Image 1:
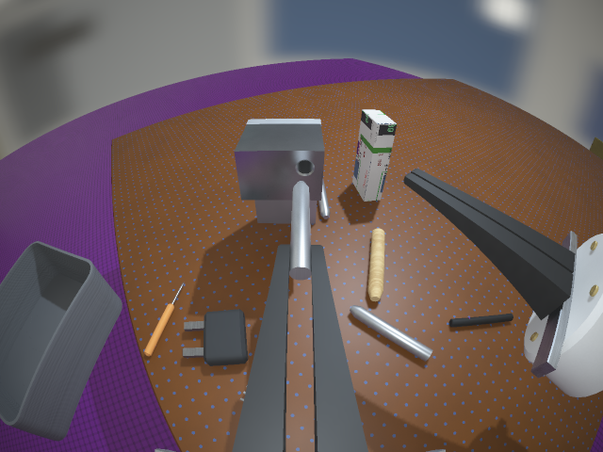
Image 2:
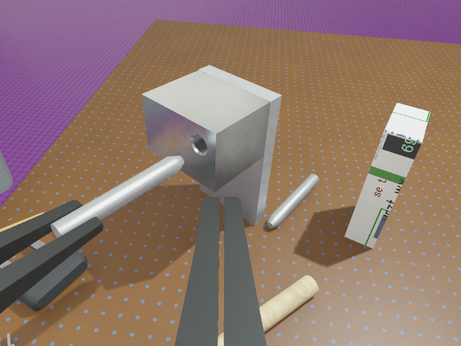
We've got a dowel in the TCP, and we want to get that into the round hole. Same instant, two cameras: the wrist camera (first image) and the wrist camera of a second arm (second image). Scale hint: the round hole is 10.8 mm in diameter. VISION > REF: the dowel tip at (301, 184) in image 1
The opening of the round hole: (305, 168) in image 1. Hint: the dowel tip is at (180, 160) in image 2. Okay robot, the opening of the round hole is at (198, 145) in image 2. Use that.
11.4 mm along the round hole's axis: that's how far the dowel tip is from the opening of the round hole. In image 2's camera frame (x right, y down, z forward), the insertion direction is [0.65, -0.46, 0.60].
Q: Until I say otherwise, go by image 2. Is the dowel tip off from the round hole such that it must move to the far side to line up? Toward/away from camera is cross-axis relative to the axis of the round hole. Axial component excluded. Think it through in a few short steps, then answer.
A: Image 2: leading end at (180, 160), round hole at (198, 145)
Image 1: leading end at (301, 184), round hole at (305, 168)
Let g be the gap along the axis, d the offset away from image 2's camera, and s the offset downward in image 2
s ≈ 2.0 mm
In image 2 it looks 12.7 mm out along the axis: 0.82 g + 0.58 d = 12.7
In image 1 it looks -2.7 mm across the axis (right is positive): -0.72 d + 0.7 s = -2.7
Solving: g = 11.5 mm, d = 5.7 mm
Answer: no
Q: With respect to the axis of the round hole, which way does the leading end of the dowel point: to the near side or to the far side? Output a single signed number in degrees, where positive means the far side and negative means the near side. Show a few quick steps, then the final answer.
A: Leading end at (180, 160)
50 mm back along its center line: (102, 207)
If it were straight, that would be at (102, 207)
The difference has a component of 0.0 px to the far side
At about 0.7 px/mm, that's 0.0 / 0.7 = 0.0 mm
Its back end leans asin(0.0 / 50) = 0° that way
Answer: 0
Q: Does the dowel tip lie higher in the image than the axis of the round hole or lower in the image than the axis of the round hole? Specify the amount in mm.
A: 2.0 mm lower
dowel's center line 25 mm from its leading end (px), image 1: (300, 208)
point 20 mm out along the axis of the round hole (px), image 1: (305, 184)
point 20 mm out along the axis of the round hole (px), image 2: (171, 161)
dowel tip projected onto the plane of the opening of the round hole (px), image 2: (195, 151)
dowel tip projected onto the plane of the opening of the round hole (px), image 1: (301, 174)
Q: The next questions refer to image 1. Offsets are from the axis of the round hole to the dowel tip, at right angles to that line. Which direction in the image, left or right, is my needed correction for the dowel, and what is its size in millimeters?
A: Right, 2.7 mm
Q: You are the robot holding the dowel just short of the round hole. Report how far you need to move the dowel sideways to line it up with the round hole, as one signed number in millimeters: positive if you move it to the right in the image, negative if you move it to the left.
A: +2.7 mm
